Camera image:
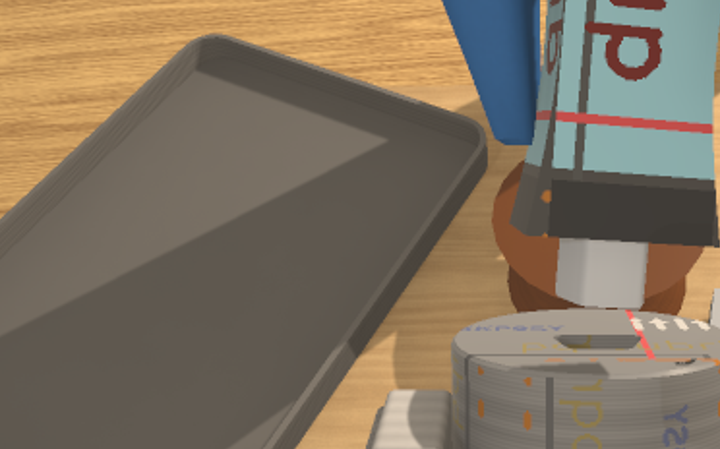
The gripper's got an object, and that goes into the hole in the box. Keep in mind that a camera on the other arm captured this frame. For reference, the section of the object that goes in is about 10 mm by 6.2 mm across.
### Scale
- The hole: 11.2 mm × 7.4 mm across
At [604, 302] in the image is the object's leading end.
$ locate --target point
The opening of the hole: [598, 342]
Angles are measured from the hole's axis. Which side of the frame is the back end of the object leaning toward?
Right
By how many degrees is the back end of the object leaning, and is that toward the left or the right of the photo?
4.9°, toward the right.
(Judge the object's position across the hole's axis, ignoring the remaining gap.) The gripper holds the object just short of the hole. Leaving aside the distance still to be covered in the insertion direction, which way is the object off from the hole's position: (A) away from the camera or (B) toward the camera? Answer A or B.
B
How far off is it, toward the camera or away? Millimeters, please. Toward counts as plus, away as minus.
+13.6 mm
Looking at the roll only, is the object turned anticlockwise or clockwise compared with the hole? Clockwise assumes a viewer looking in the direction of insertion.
Anticlockwise
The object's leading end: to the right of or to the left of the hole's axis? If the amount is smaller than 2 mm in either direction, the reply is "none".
none
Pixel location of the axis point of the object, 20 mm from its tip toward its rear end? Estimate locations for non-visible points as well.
[621, 116]
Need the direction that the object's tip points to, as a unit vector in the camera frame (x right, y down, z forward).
[-0.08, 0.99, 0.09]
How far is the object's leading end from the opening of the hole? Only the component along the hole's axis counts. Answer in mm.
7.6 mm
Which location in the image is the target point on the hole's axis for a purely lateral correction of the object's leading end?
[599, 280]
